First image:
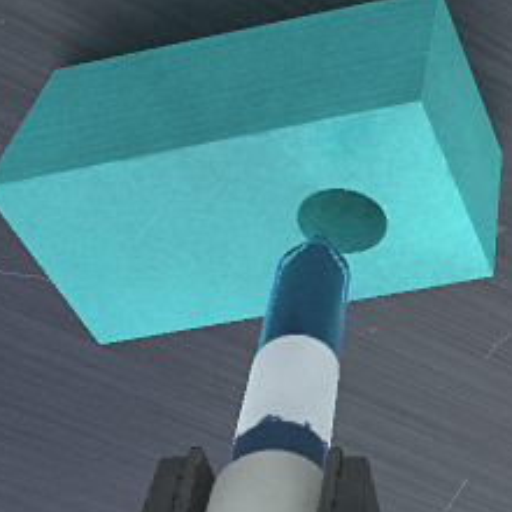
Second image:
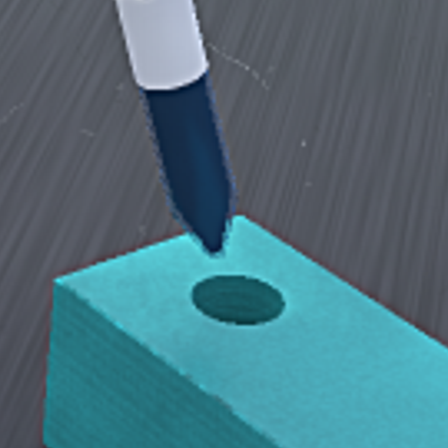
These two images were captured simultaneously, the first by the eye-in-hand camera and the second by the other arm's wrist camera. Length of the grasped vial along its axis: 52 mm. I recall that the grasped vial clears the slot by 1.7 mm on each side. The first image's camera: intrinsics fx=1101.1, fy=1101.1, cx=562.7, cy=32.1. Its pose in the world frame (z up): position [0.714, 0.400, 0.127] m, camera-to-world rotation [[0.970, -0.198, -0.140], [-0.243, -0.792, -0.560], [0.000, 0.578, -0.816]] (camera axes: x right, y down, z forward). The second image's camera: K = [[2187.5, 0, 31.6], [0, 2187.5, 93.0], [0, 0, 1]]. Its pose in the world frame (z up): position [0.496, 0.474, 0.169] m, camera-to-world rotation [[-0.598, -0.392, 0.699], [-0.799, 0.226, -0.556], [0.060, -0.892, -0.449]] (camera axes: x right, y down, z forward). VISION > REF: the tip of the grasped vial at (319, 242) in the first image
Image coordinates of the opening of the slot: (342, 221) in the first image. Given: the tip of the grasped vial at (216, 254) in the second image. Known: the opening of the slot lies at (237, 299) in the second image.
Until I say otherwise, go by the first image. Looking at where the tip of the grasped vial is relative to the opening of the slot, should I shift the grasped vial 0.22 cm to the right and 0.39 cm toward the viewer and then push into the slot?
No. That move goes the wrong way. Tilt the grasped vial's tail end 17° away from the viewer, pivoting on its tip. Shift the grasped vial 0.22 cm to the right and 0.39 cm away from the viewer. Then push it straight in.
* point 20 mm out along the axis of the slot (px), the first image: (313, 346)
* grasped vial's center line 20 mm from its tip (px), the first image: (301, 338)
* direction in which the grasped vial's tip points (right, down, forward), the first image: [-0.12, -0.33, 0.94]
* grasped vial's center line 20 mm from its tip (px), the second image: (181, 112)
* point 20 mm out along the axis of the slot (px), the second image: (254, 158)
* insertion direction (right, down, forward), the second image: [-0.06, 0.89, 0.45]
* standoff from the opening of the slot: 0.78 cm
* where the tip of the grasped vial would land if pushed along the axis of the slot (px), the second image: (210, 309)
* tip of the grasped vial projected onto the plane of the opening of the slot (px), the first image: (330, 197)
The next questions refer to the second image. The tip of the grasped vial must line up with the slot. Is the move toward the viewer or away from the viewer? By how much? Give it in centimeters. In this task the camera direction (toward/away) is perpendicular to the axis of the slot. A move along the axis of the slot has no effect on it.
0.31 cm away
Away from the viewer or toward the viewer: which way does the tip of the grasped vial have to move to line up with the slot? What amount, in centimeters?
0.31 cm away
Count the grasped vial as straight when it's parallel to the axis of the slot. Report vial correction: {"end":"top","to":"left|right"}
{"end":"top","to":"right"}
